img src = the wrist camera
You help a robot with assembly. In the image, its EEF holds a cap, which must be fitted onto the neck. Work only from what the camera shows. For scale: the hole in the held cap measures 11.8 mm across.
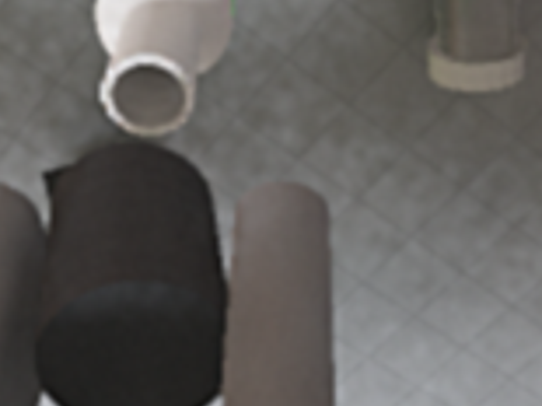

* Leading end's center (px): [133, 211]
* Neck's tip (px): [148, 96]
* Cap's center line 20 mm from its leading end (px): [137, 339]
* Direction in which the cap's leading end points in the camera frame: [-0.16, -0.53, 0.83]
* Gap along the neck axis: 18.5 mm
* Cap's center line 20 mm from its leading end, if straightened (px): [107, 342]
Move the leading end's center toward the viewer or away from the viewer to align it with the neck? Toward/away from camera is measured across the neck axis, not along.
Toward
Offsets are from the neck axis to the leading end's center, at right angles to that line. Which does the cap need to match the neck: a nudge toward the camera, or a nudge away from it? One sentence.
It needs a nudge toward the camera.
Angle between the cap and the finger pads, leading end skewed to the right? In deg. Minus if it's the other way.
-9
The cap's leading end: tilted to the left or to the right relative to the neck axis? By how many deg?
Left, 7°
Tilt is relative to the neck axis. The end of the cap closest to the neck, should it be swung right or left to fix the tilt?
It should be swung right.
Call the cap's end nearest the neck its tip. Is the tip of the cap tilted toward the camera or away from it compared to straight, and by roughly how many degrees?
Away from the camera, 2°
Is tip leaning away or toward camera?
away
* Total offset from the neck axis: 3.6 mm
